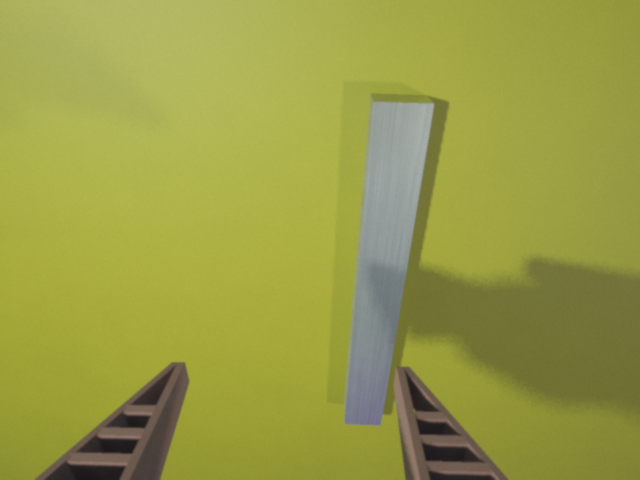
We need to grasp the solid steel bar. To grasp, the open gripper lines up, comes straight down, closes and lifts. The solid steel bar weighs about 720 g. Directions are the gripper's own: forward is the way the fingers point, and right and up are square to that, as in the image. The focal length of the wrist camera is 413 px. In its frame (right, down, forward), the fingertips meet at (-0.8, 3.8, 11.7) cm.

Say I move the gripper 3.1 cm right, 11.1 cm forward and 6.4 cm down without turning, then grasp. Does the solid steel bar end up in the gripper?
Yes
